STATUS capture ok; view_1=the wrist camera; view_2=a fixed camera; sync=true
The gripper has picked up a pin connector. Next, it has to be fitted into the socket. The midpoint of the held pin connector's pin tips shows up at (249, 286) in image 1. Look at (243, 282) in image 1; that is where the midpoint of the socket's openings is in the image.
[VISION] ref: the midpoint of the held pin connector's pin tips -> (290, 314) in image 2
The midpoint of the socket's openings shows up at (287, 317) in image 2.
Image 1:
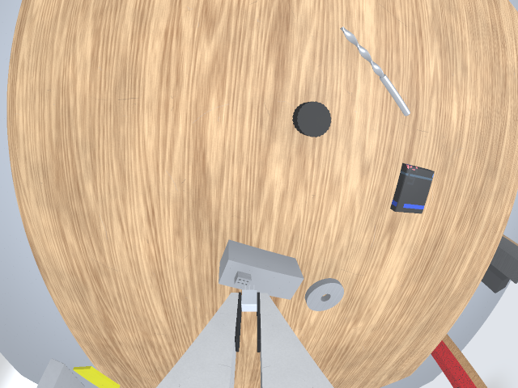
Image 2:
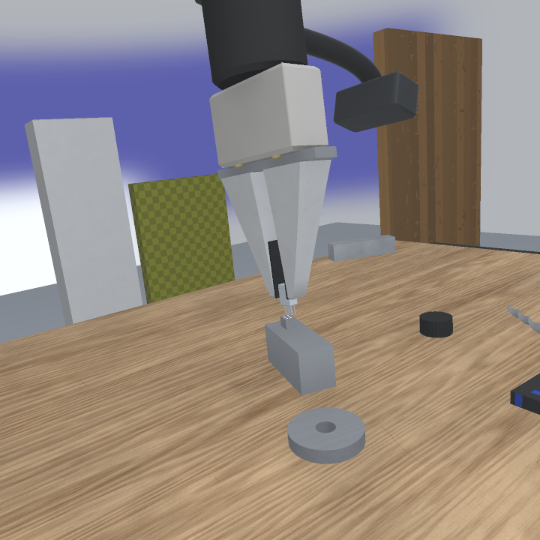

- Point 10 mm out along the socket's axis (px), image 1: (243, 293)
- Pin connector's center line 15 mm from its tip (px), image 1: (249, 303)
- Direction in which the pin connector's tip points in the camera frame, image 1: [0.00, -0.30, 0.95]
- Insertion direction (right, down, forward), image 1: [-0.09, -0.33, 0.94]
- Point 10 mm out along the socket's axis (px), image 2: (286, 301)
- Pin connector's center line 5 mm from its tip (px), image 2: (289, 306)
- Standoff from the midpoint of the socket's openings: 3.2 mm
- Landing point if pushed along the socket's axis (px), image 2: (290, 319)
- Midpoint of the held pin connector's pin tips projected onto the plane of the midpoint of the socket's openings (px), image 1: (249, 283)
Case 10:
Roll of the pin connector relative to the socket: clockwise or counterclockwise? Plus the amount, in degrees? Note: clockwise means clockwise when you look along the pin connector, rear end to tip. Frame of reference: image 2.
Can't tell exactly from this view: probably between 10° counterclockwise and 39° counterclockwise. A closer look or another angle would help.
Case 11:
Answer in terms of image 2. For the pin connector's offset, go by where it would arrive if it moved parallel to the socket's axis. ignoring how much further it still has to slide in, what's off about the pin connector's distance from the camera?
it's too close
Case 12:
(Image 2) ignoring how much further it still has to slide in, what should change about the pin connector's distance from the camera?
make it farther
